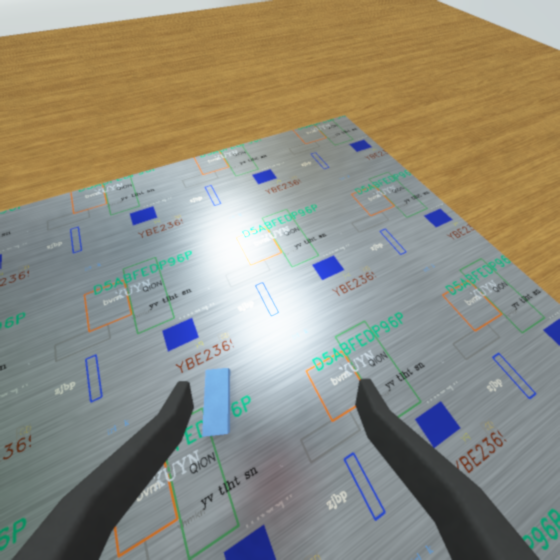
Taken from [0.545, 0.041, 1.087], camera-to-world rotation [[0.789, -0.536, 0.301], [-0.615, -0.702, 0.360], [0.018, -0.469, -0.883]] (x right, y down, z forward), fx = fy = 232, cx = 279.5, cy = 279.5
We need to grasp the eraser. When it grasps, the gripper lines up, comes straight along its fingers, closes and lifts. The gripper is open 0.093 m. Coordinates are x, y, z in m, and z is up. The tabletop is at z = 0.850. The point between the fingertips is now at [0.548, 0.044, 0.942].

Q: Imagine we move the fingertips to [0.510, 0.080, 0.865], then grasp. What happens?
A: It's held firmly, and lifts cleanly.

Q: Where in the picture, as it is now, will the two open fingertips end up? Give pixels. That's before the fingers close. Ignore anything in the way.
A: [160, 391] and [269, 390]

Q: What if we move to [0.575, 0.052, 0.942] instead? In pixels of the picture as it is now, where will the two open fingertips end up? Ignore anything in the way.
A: [226, 352] and [378, 350]

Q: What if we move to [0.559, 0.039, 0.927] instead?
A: [219, 391] and [368, 389]

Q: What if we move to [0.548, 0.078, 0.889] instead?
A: [192, 360] and [306, 359]

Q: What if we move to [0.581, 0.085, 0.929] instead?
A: [212, 312] and [341, 312]
